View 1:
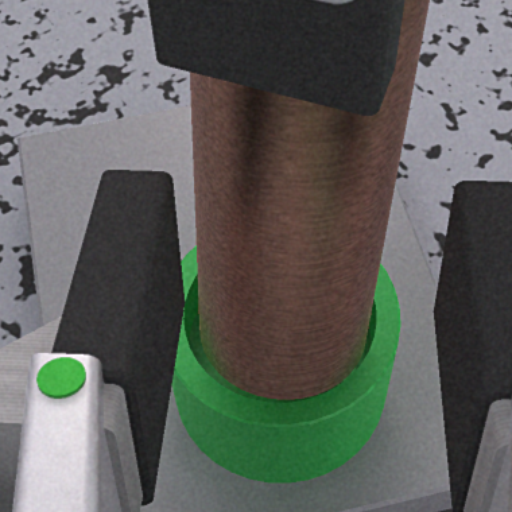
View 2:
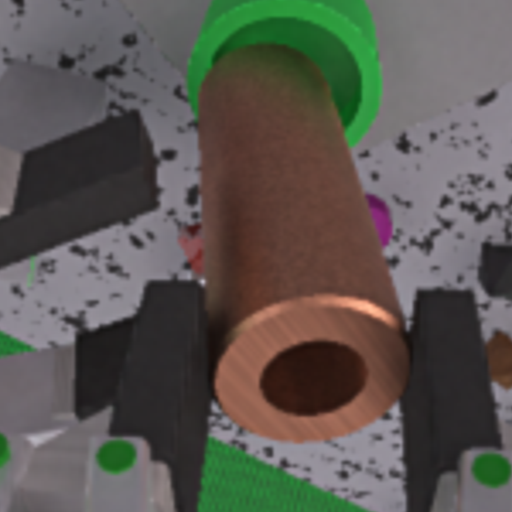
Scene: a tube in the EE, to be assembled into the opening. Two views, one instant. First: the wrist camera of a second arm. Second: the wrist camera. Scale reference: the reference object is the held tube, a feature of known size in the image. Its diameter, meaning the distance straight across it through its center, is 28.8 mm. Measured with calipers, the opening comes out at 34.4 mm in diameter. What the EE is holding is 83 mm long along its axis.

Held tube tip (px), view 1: (283, 327)
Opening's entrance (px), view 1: (280, 312)
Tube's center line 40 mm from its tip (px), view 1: (295, 160)
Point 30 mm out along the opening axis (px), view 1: (279, 217)
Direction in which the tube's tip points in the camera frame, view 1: [-0.03, 0.66, 0.75]
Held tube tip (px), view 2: (263, 103)
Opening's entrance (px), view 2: (283, 89)
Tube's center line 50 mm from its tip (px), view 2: (288, 237)
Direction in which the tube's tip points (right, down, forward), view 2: [-0.09, -0.68, 0.72]
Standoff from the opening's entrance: 3.1 mm
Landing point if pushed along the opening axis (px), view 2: (264, 96)
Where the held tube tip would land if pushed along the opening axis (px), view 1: (283, 336)
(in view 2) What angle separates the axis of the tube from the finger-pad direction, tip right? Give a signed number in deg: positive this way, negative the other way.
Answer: -8
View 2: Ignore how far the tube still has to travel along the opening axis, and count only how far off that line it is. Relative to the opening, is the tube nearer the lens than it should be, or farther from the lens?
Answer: Farther
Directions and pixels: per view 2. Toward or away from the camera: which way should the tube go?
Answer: Toward the camera
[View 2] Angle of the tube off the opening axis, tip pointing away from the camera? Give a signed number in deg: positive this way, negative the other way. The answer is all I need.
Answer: 1
